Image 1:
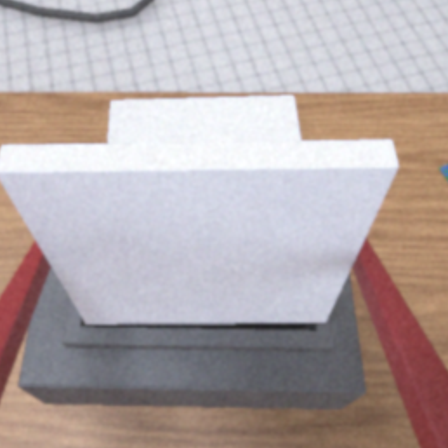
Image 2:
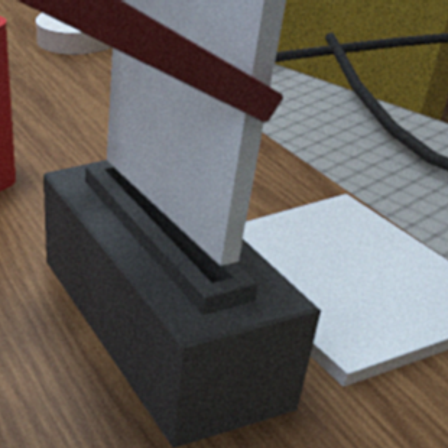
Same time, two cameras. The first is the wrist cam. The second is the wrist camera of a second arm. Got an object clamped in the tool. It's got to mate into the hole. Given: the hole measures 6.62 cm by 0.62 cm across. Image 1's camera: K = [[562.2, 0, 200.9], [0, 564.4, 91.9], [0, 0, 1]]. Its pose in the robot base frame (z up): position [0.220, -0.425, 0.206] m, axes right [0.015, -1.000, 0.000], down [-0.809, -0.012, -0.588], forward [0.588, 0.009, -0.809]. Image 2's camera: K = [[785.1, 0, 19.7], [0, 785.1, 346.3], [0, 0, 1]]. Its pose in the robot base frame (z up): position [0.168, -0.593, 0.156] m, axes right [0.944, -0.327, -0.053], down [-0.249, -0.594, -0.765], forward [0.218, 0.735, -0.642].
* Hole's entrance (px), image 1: (198, 317)
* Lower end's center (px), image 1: (205, 313)
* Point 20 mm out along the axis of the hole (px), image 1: (198, 296)
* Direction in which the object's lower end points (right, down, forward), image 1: [0.03, 0.63, 0.78]
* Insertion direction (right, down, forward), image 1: [0.00, 0.59, 0.81]
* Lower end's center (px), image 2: (165, 205)
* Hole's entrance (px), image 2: (161, 217)
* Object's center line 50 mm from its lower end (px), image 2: (186, 13)
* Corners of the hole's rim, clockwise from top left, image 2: (103, 169), (121, 165), (233, 277), (211, 283)
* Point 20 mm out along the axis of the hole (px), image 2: (166, 151)
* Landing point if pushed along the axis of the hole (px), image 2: (164, 220)
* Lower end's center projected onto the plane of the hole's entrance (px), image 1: (205, 318)
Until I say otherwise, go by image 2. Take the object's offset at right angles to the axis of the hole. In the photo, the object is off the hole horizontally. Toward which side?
The right side
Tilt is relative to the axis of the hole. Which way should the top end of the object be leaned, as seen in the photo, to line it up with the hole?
Left
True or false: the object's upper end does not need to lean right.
true
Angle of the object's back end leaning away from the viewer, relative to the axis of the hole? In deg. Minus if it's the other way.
3
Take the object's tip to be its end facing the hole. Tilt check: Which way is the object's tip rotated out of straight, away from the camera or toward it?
The tip is rotated 3° toward the camera.
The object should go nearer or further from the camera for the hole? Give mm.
Further, 1.8 mm.
